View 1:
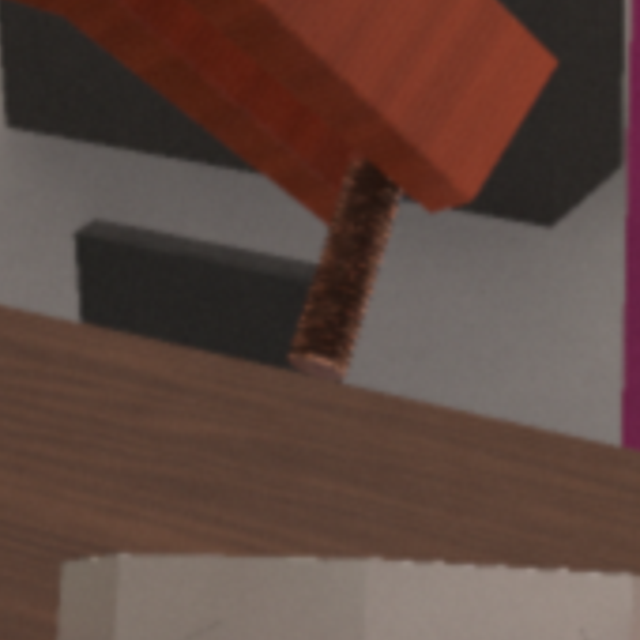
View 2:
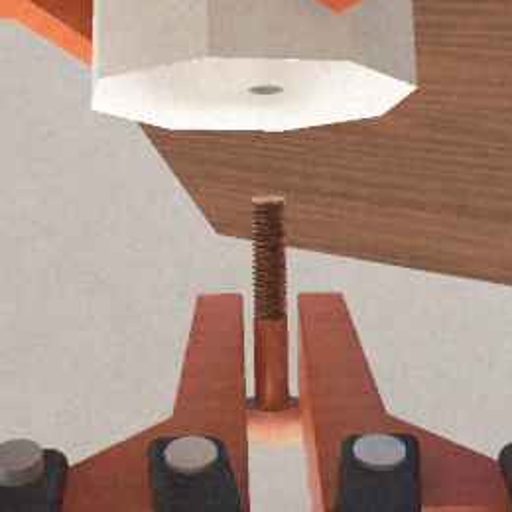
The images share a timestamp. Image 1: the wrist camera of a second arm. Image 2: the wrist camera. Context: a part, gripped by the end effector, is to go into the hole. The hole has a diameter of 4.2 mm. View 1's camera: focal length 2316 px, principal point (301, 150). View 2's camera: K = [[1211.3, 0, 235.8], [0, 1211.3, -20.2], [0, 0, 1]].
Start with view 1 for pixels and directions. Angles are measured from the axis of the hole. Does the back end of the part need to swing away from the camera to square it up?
No

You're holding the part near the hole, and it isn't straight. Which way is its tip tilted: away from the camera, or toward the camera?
toward

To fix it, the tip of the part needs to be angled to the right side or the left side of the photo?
It needs to be angled to the right side.

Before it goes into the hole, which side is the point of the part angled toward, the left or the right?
It's angled toward the left.
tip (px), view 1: (316, 369)
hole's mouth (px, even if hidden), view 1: (308, 572)
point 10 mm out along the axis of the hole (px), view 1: (315, 407)
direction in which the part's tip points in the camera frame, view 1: [-0.29, 0.90, -0.33]
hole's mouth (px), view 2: (266, 90)
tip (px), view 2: (268, 197)
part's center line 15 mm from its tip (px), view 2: (270, 332)
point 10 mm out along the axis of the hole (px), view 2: (268, 176)
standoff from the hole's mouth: 12.4 mm
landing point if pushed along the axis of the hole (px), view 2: (266, 90)
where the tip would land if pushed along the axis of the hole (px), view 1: (308, 572)
